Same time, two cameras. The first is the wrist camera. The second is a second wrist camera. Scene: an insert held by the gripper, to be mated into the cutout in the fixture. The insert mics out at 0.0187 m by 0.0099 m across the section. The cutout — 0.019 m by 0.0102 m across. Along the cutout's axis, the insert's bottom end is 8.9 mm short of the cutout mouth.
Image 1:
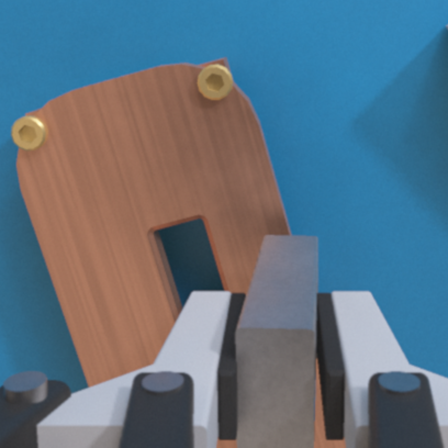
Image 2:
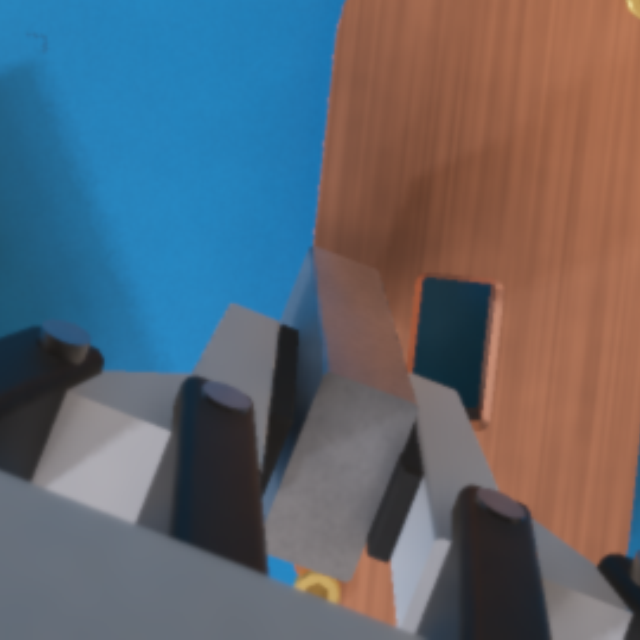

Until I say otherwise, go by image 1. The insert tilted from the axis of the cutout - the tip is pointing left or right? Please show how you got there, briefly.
Tip at (290, 285)
30 mm back along its center line: (280, 359)
If it were straight, that would be at (293, 360)
The difference has a component of 12.6 px left
At about 7.05 px/mm, that's 12.6 / 7.05 = 1.8 mm
Its tail end leans asin(1.8 / 30) = 3° that way, so its tip points right
Answer: right
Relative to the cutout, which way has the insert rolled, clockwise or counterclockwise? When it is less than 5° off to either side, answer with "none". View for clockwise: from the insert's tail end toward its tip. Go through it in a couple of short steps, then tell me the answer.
Across its tip, its midline runs from (263, 284) to (317, 285)
Matched to the cutout, that would run from (264, 291) to (316, 278)
So it's rolled about 15° clockwise
Answer: clockwise
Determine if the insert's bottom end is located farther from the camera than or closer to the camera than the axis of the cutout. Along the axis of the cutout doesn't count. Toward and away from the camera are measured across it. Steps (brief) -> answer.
Image 1: tip at (290, 285), cutout at (190, 271)
Image 2: tip at (319, 324), cutout at (453, 351)
Let g be the gap along the axis, d the offset away from image 1's camera, and s the offset to the right in image 1
s ≈ 19.0 mm
In image 1 it looks -3.6 mm out along the axis: 0.35 g + 0.92 d - 0.17 s = -3.6
In image 2 it looks -7.5 mm out along the axis: 0.34 g - 0.64 d - 0.68 s = -7.5
Solving: g = 8.8 mm, d = -3.8 mm
Answer: closer
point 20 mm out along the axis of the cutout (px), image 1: (175, 311)
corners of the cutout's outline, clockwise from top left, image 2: (423, 278), (497, 286), (482, 424), (408, 416)
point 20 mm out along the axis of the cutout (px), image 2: (469, 410)
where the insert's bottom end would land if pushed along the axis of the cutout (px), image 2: (319, 303)
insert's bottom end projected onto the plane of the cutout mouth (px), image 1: (290, 268)
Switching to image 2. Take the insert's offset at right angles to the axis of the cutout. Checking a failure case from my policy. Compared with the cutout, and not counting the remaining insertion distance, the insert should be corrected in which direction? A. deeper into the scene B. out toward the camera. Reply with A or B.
A
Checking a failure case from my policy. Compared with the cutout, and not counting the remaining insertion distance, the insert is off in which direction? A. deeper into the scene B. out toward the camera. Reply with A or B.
B
